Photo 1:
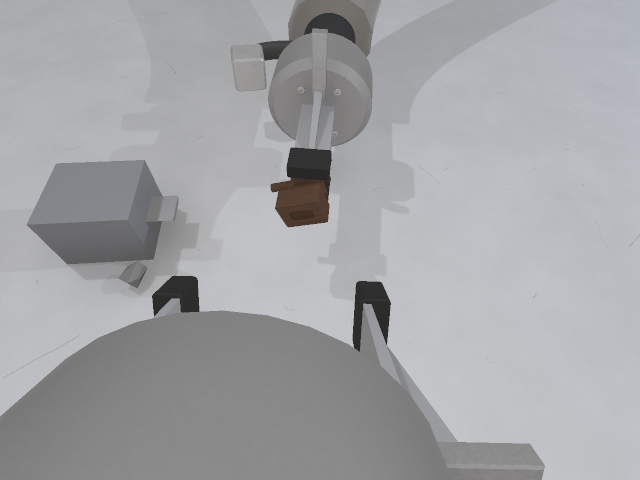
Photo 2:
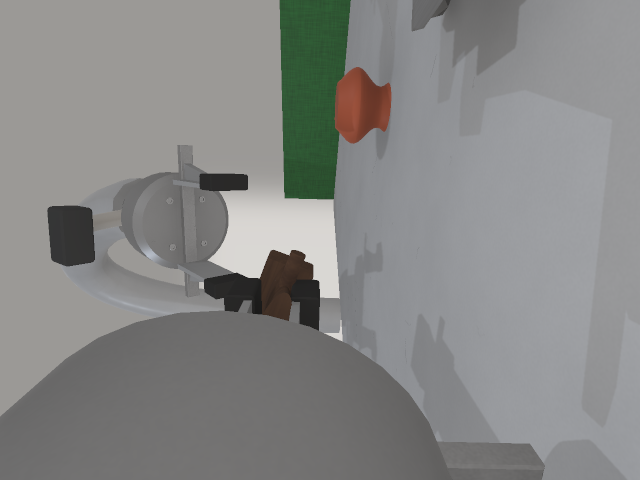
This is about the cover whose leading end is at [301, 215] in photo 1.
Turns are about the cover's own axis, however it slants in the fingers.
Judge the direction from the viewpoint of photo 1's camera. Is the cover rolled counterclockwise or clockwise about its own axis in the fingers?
counterclockwise
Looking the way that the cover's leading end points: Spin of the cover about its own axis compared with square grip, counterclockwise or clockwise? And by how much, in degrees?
clockwise, 19 deg
